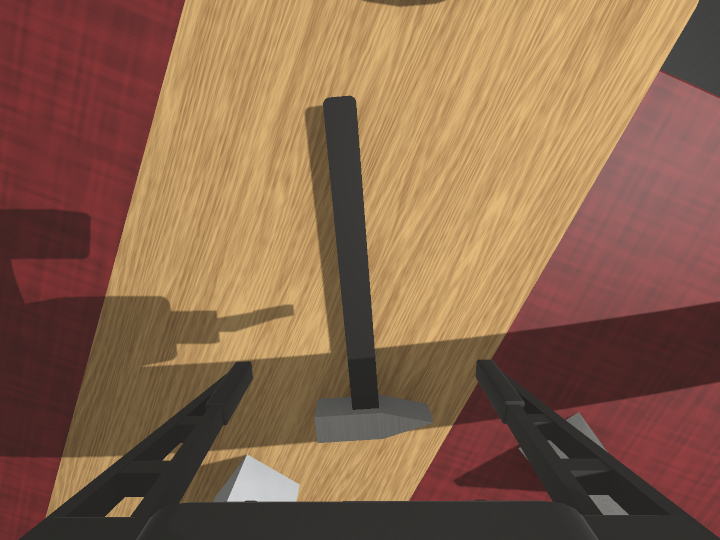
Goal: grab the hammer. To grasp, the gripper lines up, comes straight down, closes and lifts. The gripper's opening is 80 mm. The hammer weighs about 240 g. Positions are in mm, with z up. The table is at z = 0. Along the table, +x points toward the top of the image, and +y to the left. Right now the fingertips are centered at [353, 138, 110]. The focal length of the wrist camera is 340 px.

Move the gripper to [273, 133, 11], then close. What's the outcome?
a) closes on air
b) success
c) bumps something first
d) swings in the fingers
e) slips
b

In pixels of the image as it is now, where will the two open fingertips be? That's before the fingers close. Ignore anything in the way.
[313, 399] and [428, 398]

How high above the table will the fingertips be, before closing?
11 mm
